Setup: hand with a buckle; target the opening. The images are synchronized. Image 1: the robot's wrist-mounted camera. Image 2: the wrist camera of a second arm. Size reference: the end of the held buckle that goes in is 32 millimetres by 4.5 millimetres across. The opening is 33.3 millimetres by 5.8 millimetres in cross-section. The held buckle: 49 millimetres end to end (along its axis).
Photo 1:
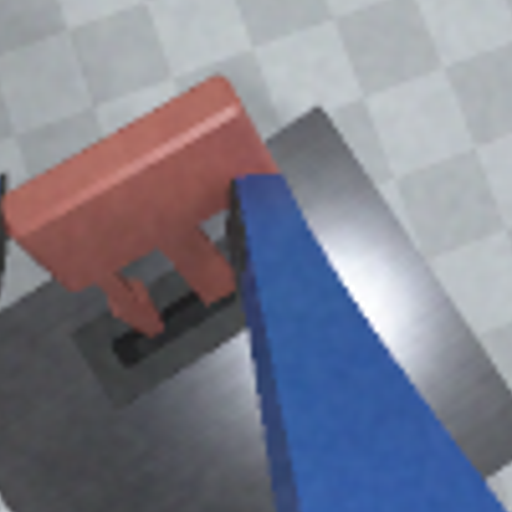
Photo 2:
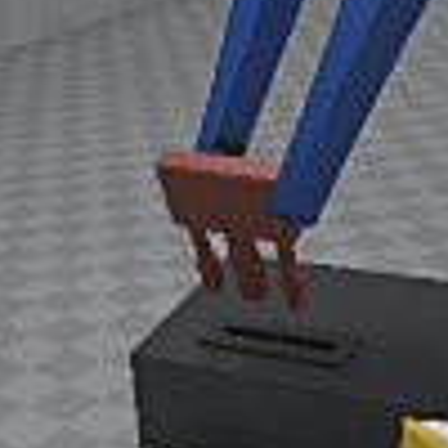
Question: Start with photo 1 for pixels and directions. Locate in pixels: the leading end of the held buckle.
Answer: (219, 286)

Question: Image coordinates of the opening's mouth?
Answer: (195, 307)

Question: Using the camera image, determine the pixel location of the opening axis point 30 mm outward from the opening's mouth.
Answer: (173, 305)

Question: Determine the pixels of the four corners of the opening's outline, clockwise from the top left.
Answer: (108, 343), (265, 243), (283, 270), (125, 370)

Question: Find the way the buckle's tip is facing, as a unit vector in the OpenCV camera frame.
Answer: [0.35, 0.53, 0.77]

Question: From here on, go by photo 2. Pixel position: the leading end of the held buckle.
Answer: (256, 296)

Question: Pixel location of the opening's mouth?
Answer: (278, 338)

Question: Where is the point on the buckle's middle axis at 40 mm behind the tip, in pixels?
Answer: (226, 191)

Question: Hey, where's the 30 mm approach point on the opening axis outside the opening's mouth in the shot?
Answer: (276, 241)

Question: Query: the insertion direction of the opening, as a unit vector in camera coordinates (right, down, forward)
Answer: [0.09, 0.86, 0.50]

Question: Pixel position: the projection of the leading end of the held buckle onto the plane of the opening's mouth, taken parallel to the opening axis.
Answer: (257, 334)

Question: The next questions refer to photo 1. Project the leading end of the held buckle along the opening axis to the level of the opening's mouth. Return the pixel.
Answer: (226, 288)

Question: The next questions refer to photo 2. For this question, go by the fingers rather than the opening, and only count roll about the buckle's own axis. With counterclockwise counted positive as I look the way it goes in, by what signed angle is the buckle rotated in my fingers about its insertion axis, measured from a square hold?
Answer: 22°

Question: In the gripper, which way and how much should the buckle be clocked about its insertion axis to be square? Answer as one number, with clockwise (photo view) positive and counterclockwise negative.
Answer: 22°

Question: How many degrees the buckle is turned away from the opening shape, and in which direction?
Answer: 4° clockwise

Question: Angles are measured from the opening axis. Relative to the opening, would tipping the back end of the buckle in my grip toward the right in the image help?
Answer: Yes

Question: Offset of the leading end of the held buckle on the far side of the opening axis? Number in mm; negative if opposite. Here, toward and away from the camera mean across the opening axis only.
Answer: 2.5

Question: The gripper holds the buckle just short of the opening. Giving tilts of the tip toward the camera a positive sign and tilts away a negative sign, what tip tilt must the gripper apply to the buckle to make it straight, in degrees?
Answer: +21°

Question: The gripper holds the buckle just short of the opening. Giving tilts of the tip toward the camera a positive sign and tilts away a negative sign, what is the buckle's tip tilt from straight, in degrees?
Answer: -21°

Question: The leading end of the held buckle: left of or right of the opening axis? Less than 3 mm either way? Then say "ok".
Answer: left

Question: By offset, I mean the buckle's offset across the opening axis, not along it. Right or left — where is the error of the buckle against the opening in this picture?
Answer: Left

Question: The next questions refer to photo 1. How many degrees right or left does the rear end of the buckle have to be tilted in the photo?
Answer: 11° right.

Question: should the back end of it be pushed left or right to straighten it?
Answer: right
